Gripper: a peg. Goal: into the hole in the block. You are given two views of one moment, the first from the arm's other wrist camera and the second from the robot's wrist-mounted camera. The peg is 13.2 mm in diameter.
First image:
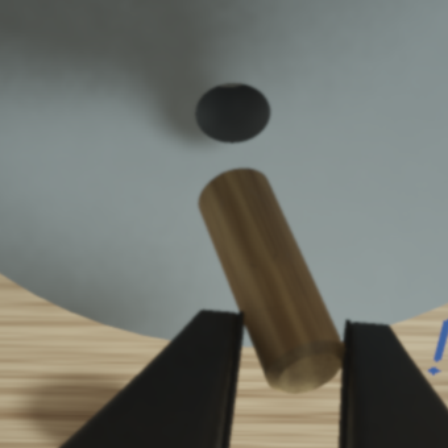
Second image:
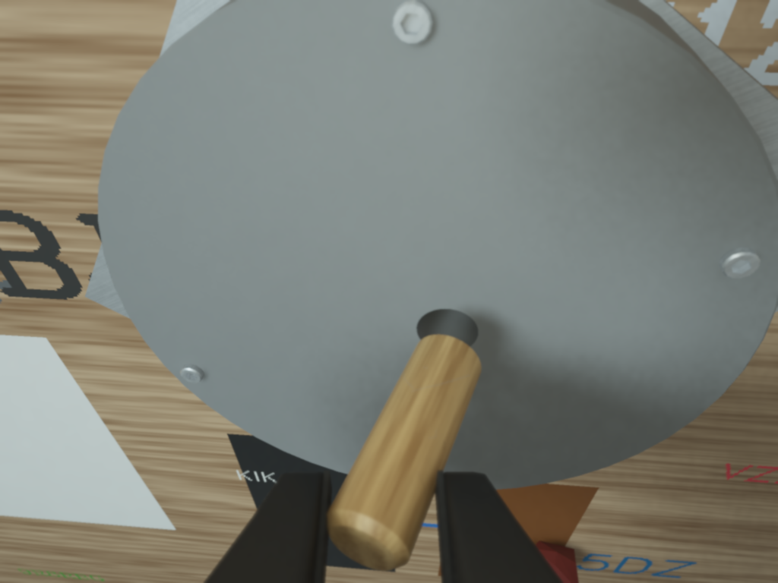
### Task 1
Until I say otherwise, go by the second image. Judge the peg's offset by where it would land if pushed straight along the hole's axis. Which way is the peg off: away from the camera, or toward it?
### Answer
toward
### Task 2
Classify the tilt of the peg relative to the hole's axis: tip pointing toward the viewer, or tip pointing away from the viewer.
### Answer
away
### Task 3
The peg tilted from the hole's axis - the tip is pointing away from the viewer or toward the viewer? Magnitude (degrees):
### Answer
away, 3°
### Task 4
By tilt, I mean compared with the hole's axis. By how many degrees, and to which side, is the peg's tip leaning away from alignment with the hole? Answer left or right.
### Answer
14 degrees, right
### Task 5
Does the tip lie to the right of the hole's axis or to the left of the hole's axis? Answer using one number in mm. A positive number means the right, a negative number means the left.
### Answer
1
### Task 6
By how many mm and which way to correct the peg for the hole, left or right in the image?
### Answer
1 mm left
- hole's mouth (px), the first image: (233, 114)
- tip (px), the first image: (231, 190)
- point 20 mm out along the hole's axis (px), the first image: (239, 192)
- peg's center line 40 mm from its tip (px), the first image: (309, 373)
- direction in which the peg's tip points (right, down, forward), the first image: [-0.32, -0.79, 0.52]
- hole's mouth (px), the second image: (447, 331)
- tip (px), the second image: (449, 356)
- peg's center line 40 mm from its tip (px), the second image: (362, 547)
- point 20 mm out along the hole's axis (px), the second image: (440, 406)
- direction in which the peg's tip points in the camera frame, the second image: [0.39, -0.58, 0.71]
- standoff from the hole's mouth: 13 mm
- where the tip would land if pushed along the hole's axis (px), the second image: (453, 310)
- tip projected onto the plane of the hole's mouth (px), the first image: (228, 141)
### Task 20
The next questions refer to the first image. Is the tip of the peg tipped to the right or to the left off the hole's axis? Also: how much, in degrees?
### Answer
left, 14°
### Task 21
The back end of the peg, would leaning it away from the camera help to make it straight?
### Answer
No
